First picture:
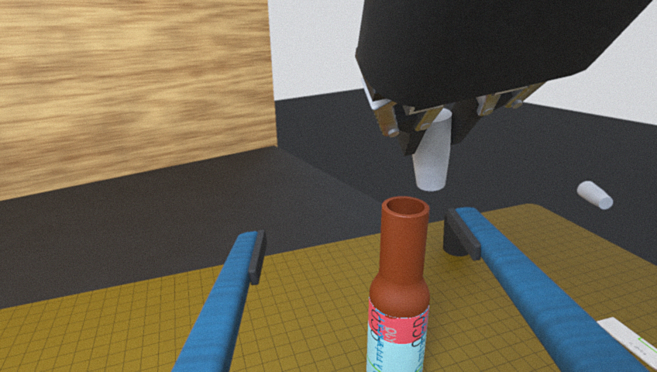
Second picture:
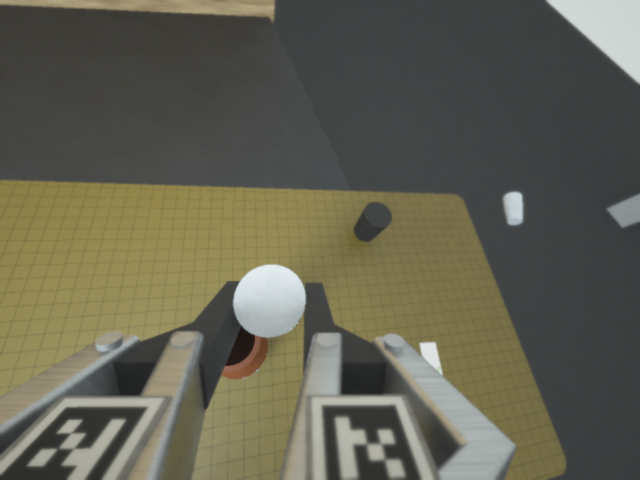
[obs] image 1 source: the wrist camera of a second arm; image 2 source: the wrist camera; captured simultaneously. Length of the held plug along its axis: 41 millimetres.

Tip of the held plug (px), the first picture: (430, 183)
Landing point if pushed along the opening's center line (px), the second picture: (279, 314)
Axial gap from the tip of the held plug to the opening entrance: 6.0 mm
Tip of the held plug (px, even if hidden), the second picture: (280, 312)
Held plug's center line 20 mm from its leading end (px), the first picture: (430, 152)

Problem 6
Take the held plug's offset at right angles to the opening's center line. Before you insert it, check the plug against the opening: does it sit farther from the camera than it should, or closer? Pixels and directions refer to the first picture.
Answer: Farther
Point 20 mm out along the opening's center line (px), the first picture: (407, 171)
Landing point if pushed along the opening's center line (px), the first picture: (429, 193)
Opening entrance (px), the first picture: (405, 205)

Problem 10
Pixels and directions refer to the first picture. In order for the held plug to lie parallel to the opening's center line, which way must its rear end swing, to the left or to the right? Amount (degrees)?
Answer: Right, 5 degrees

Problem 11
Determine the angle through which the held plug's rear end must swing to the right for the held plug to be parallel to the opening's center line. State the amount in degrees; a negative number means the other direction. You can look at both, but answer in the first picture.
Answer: +5
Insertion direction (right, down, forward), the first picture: [0.02, 0.92, 0.39]
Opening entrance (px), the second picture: (231, 340)
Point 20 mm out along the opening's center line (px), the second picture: (226, 335)

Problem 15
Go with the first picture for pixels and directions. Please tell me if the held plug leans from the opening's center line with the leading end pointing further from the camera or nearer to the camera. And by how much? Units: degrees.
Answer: Further, 8 degrees

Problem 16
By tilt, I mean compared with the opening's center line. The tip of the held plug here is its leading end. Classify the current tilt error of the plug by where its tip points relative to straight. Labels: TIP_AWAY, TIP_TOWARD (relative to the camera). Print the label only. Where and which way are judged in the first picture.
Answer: TIP_AWAY
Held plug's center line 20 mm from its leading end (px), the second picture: (276, 307)

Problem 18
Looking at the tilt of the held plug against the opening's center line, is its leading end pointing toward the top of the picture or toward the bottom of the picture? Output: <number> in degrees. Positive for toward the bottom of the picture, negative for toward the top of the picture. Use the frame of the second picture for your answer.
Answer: -5

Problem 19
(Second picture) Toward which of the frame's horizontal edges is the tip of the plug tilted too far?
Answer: Toward the top edge
